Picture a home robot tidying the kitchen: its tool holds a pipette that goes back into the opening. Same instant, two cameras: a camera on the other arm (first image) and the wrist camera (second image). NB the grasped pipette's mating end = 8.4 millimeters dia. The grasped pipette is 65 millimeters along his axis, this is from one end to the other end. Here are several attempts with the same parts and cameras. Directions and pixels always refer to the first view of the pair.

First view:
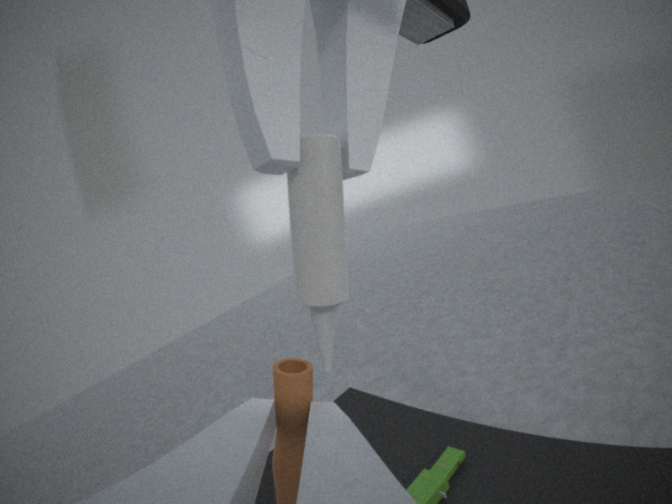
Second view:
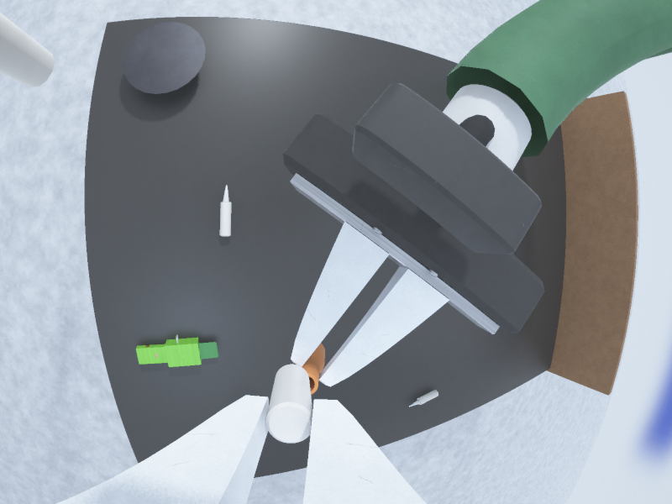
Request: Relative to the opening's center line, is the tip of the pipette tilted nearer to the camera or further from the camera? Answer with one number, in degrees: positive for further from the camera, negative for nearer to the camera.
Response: +3

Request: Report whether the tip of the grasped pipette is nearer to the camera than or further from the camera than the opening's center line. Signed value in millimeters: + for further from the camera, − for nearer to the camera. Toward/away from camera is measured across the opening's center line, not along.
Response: -5

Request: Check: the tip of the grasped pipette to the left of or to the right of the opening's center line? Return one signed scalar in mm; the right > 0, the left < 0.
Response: +10

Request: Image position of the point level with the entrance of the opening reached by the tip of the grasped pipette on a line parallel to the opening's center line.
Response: x=327, y=374

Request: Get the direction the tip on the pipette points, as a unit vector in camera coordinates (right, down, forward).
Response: [0.05, 0.99, 0.15]

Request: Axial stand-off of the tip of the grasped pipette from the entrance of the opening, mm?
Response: 1 mm

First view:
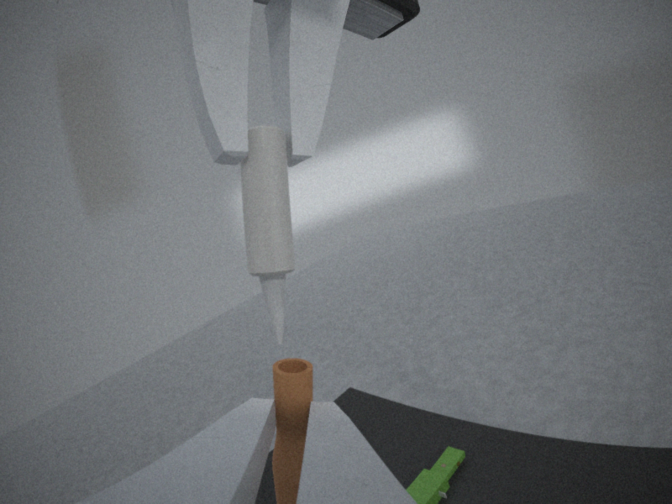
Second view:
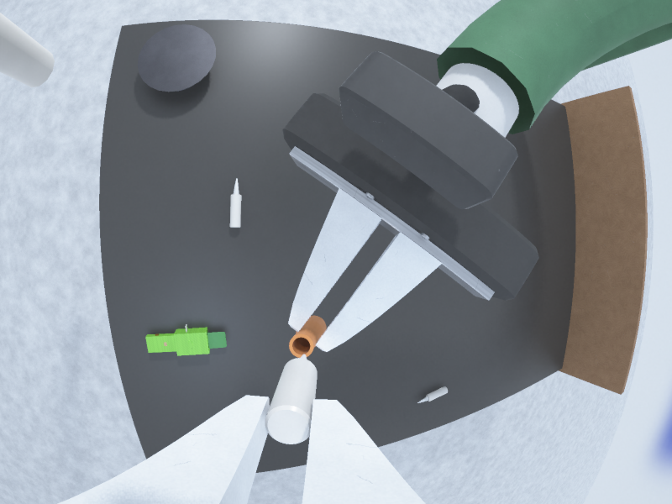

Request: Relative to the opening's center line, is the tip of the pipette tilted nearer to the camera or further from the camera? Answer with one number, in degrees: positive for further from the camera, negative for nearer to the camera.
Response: -5

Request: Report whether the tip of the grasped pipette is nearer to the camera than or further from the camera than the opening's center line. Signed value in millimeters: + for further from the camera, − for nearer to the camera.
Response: +2

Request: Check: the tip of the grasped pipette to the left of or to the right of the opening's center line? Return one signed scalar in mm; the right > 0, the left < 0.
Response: -4

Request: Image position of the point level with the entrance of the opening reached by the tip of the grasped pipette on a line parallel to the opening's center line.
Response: x=280, y=363

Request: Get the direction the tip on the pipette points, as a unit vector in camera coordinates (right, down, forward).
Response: [0.09, 1.00, 0.03]

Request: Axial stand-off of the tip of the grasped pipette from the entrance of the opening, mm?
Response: 7 mm

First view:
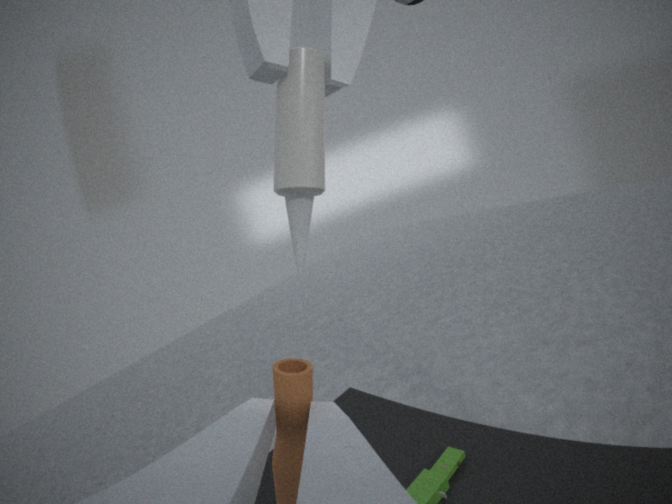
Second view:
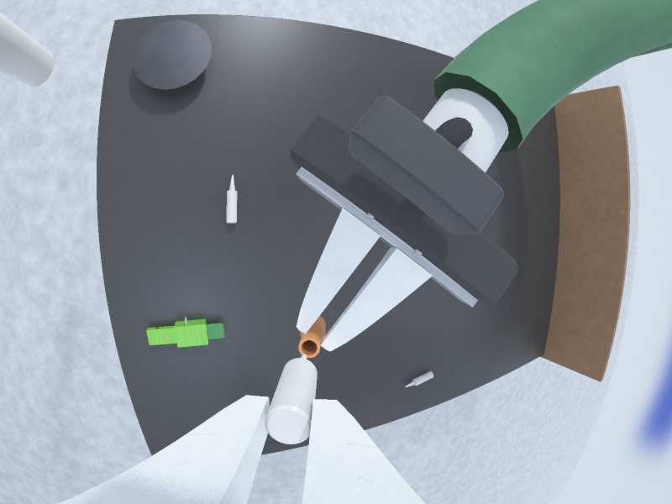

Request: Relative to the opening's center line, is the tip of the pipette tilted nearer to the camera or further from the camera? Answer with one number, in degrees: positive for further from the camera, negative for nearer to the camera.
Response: -3

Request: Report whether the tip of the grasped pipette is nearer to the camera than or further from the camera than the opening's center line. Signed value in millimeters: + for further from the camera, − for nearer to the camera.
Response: -3

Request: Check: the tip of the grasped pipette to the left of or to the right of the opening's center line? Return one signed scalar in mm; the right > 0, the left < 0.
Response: +2

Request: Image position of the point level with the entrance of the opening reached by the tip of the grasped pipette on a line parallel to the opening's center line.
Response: x=300, y=370

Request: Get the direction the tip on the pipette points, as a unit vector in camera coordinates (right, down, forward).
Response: [0.01, 1.00, 0.05]

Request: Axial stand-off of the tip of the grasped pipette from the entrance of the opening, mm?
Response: 30 mm

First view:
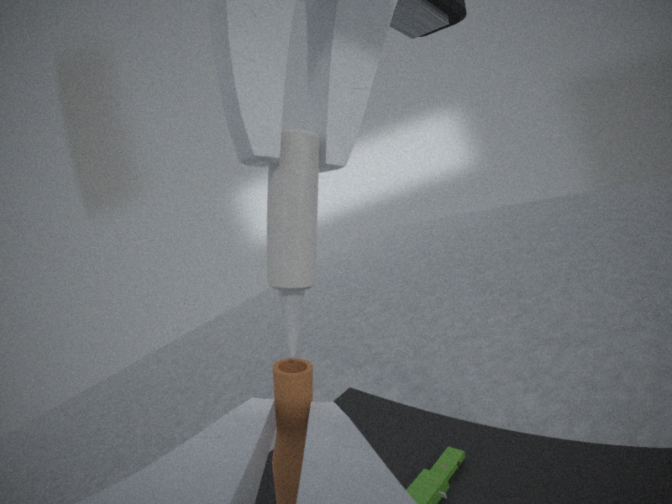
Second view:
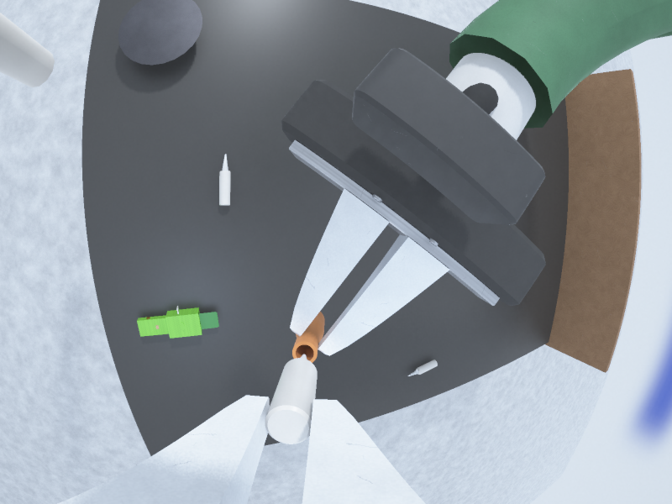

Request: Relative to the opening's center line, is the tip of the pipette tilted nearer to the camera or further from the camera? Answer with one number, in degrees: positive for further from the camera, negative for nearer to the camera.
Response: 0

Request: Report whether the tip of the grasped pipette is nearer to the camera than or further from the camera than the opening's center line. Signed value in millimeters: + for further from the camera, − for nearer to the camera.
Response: 0

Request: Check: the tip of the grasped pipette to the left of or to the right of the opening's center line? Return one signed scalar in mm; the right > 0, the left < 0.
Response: 0

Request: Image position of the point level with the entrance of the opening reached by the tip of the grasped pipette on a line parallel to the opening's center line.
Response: x=292, y=366

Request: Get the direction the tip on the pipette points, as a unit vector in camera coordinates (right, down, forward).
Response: [-0.02, 0.99, 0.10]

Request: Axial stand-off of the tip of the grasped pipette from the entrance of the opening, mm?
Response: 4 mm
